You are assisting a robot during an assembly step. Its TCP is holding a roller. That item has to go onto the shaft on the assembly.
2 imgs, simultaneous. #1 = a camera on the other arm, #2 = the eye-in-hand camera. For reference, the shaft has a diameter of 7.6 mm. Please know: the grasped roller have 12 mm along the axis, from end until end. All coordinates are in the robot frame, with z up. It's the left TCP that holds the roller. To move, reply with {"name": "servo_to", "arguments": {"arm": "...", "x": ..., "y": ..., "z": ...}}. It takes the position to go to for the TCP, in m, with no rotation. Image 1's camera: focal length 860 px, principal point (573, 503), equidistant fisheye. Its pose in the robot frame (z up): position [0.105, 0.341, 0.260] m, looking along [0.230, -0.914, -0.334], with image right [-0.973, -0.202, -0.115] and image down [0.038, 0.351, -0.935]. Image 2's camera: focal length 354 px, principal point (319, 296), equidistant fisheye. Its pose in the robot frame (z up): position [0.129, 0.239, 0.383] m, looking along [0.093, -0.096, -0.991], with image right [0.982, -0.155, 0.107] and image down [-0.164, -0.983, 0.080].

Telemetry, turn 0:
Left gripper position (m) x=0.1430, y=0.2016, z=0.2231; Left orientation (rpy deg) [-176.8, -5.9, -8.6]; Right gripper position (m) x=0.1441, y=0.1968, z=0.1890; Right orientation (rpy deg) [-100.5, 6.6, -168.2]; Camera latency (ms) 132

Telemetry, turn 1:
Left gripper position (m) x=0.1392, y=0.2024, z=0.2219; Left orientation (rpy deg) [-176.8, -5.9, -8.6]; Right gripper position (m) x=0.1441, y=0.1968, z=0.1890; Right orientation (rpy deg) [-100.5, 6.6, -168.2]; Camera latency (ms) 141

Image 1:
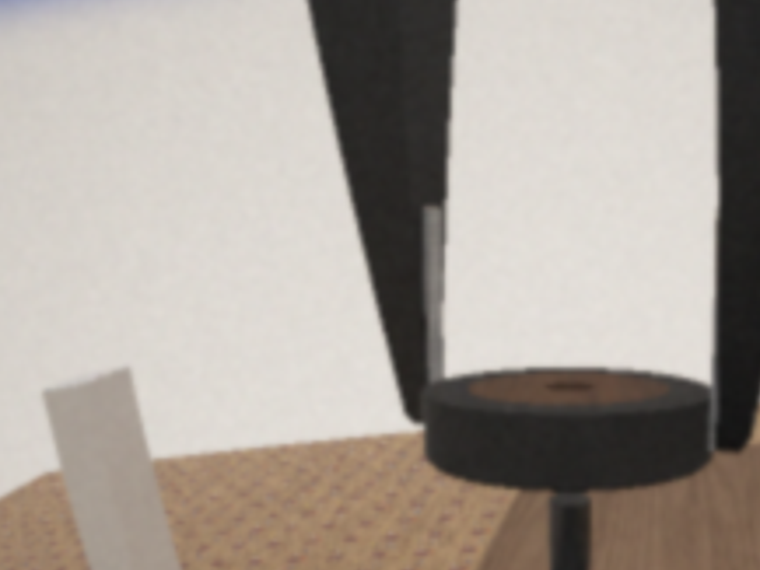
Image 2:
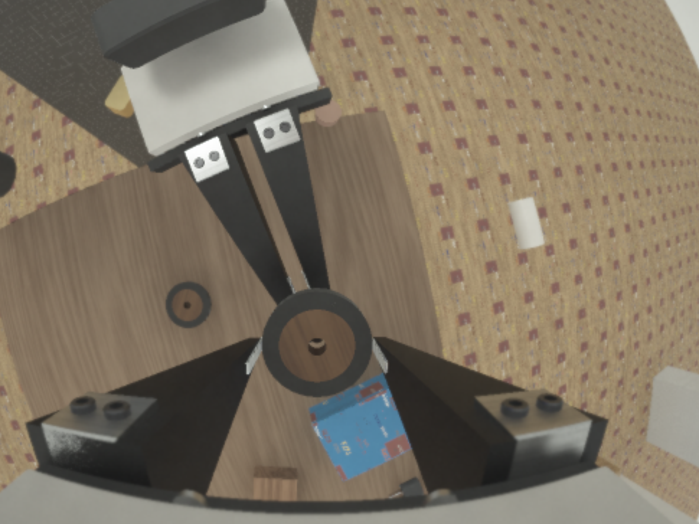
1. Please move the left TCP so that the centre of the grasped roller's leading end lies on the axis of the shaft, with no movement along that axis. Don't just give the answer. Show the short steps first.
Now at x=0.1392, y=0.2024, z=0.2219
Move by x=-0.0001, y=-0.0003, z=0.0000
x: 0.1392 - 0.0001 = 0.1391
y: 0.2024 - 0.0003 = 0.2021
z: 0.2219 + 0.0000 = 0.2219
Answer: {"name": "servo_to", "arguments": {"arm": "left", "x": 0.1391, "y": 0.2021, "z": 0.2219}}
